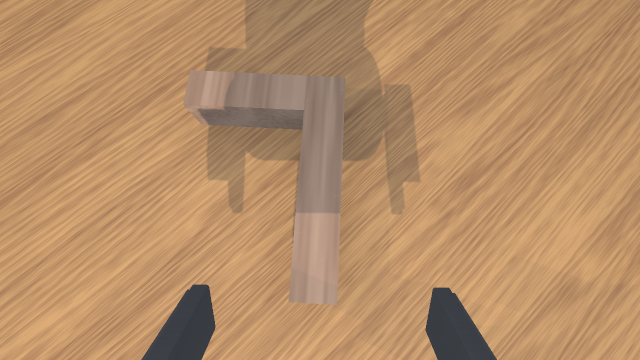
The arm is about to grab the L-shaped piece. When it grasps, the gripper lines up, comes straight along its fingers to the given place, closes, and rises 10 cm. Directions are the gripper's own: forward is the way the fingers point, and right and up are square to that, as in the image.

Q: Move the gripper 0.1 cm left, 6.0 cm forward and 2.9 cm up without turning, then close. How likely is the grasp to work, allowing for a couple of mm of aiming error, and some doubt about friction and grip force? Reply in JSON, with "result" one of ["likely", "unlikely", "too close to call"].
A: {"result": "likely"}

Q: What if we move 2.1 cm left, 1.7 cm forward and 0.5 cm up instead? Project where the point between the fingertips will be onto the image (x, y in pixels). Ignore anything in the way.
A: [273, 270]

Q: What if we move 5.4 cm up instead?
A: [321, 180]

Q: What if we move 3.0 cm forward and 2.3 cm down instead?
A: [320, 298]

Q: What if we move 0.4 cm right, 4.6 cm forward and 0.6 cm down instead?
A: [327, 252]

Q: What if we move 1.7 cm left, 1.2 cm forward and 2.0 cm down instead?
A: [284, 321]
